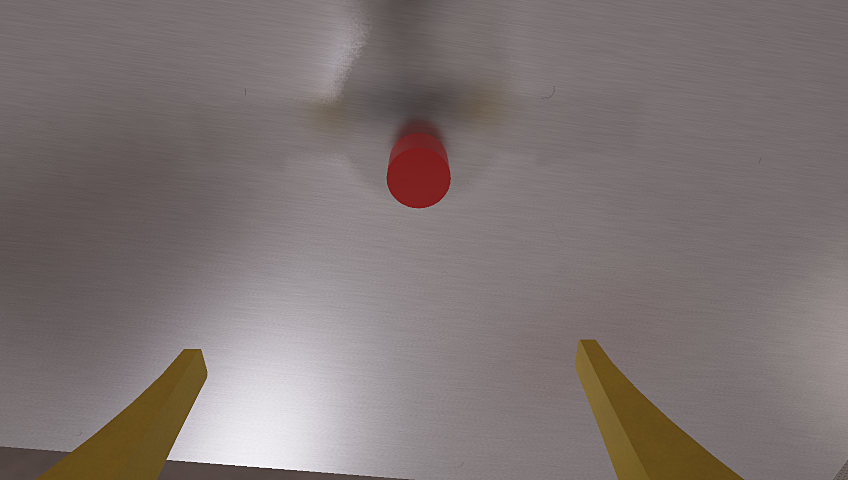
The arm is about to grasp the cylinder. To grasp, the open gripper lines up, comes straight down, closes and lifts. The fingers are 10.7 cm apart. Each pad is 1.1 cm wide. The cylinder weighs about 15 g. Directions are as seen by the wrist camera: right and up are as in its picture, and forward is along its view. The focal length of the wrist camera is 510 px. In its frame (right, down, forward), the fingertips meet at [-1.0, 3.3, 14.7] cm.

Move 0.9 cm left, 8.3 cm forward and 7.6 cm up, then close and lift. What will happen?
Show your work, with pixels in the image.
Open fingertips: [264, 148] and [502, 143]
Their height above the table: 1.9 cm
Way in: clear.
The fingers overlap it by 0.5 cm from their tips.
They meet a corner or a slope.
That's too steep for friction to hold.
Answer: It slips out as the fingers close.

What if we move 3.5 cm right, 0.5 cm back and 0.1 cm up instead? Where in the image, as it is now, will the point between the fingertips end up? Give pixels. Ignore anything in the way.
[516, 355]

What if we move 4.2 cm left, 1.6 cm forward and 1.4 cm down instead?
[261, 388]

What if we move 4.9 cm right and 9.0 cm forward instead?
[509, 312]

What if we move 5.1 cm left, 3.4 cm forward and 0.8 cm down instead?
[251, 357]
